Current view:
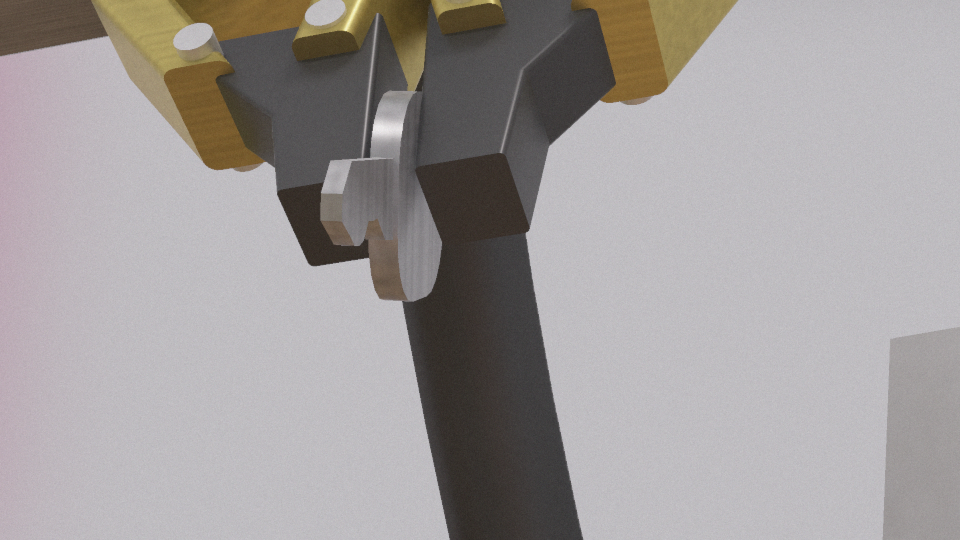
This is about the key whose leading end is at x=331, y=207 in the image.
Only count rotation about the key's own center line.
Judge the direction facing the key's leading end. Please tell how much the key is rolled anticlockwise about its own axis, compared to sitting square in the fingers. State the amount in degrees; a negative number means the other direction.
-11.0
